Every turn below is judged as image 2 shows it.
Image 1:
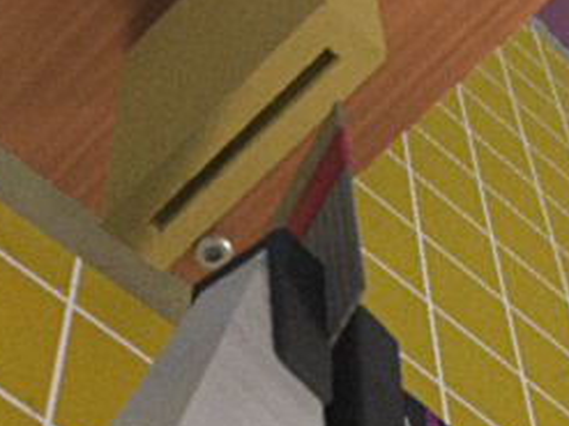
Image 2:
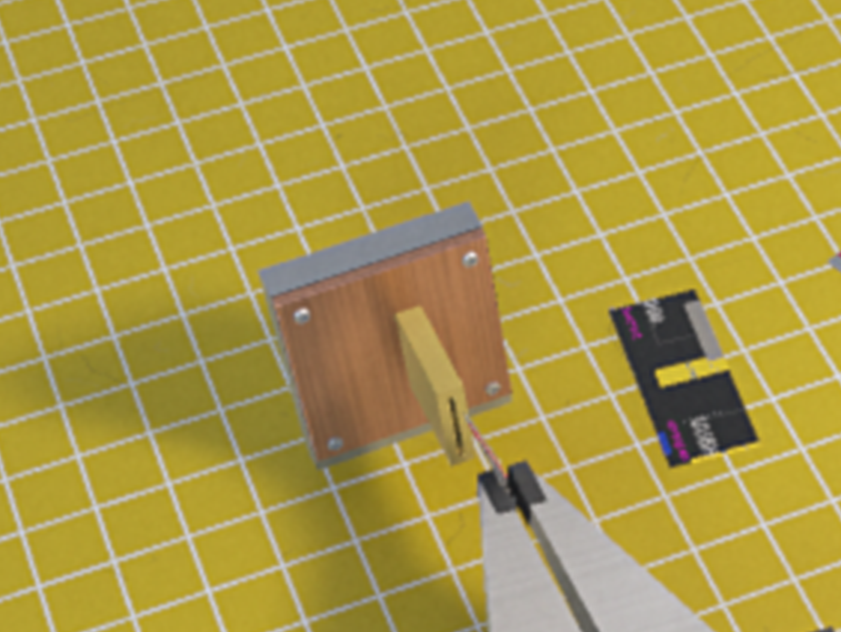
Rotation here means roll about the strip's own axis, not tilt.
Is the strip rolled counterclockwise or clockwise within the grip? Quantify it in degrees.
Counterclockwise, 24.6°
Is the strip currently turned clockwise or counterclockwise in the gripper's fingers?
Counterclockwise
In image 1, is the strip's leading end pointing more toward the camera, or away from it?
Away
